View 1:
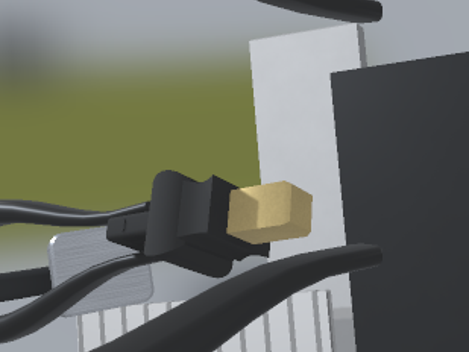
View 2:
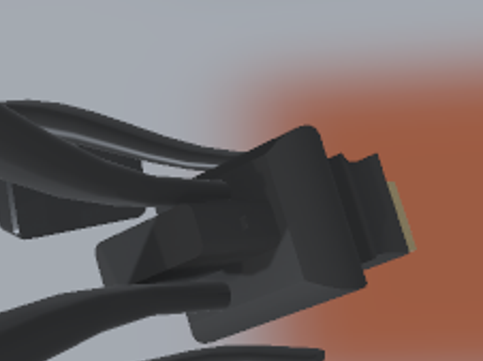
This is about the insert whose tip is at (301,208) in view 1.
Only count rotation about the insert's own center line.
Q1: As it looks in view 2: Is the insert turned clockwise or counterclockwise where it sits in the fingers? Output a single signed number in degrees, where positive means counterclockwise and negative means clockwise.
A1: 18.3
